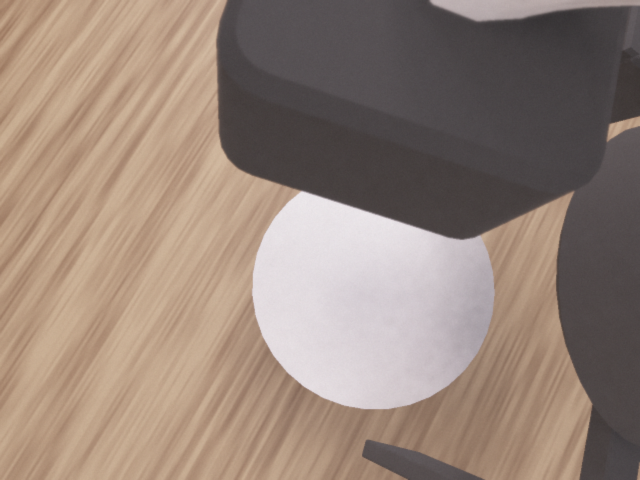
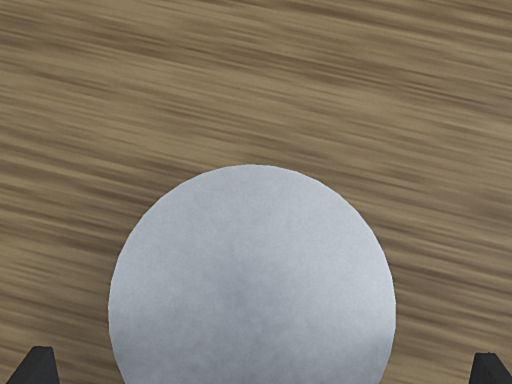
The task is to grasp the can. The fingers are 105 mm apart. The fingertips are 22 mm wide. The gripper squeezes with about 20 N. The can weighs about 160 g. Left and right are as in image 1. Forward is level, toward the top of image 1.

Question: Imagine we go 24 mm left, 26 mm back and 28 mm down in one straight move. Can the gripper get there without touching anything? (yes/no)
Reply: no
